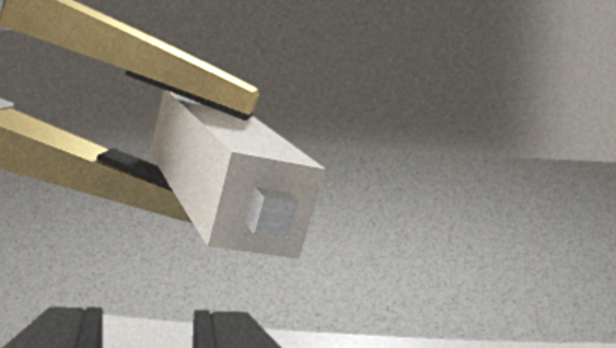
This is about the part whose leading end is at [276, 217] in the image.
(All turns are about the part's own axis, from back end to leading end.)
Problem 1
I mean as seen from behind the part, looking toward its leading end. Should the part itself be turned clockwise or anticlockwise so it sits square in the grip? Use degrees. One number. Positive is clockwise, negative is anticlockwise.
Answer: -7.0

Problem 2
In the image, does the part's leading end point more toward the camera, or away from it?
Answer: Toward

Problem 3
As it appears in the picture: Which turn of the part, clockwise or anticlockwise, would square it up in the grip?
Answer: Clockwise
